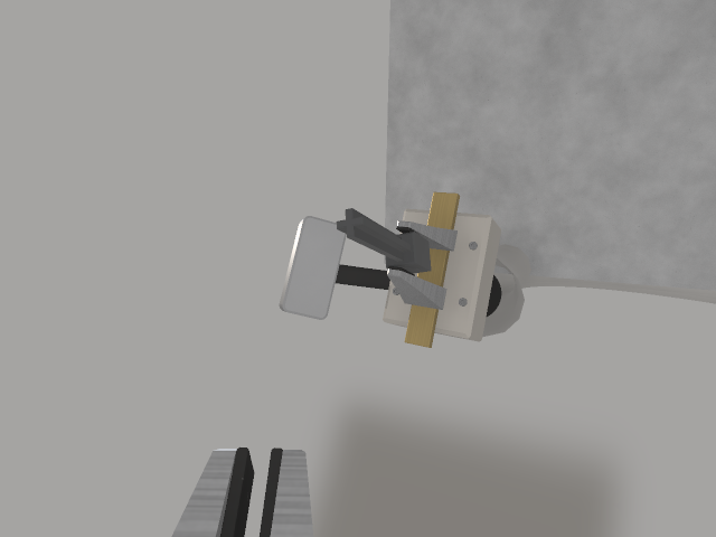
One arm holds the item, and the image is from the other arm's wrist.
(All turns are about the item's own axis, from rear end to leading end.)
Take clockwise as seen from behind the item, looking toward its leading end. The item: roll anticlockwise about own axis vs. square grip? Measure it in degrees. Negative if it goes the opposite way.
-15.9
